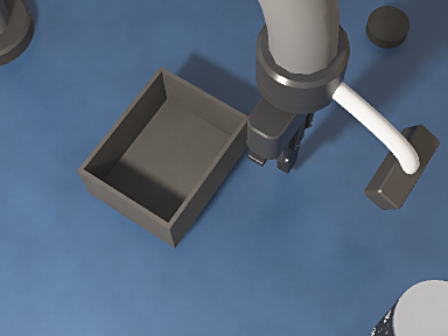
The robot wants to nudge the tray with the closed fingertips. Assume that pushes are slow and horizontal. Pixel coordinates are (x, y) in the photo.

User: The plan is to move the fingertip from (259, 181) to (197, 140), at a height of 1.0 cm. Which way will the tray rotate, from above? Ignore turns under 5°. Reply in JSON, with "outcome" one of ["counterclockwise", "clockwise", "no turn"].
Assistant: {"outcome": "counterclockwise"}
